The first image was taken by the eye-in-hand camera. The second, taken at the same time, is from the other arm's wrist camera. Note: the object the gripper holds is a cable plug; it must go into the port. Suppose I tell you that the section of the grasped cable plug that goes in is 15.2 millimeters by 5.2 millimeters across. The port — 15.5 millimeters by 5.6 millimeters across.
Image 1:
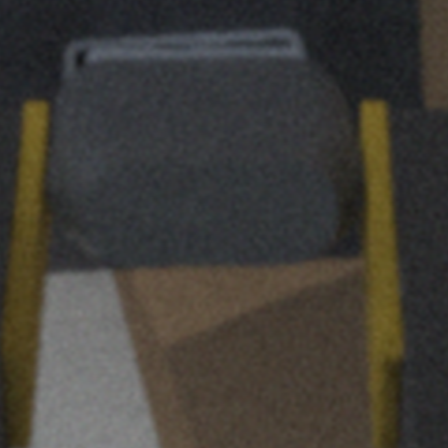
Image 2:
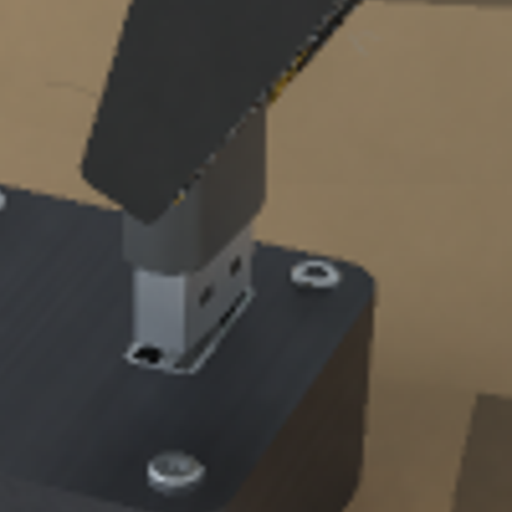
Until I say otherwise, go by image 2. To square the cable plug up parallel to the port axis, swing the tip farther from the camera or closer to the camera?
farther
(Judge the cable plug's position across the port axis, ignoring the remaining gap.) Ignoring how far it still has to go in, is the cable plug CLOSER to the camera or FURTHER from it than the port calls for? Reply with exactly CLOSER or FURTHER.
FURTHER
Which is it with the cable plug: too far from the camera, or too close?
Too far from the camera, 1 mm.
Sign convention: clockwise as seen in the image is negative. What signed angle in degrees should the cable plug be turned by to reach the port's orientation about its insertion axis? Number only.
3
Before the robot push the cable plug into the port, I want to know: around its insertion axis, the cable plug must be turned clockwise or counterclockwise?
Counterclockwise
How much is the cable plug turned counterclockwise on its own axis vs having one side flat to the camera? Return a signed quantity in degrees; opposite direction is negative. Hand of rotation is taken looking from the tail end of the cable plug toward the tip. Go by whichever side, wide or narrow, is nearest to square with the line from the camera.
-24
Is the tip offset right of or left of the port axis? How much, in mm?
0 mm
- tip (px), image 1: [196, 83]
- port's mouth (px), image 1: [185, 82]
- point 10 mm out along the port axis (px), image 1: [182, 126]
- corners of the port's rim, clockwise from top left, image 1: [73, 49], [292, 38], [296, 115], [78, 126]
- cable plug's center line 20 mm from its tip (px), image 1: [204, 160]
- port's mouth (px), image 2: [191, 324]
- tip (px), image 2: [193, 314]
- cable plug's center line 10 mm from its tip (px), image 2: [195, 217]
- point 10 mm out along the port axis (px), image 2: [195, 230]
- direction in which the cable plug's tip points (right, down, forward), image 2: [0.05, 0.88, 0.47]
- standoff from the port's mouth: 1 mm
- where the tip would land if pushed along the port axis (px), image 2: [193, 320]
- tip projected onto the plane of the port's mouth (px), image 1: [196, 81]
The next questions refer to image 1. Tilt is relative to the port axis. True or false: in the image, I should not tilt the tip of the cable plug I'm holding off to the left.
True
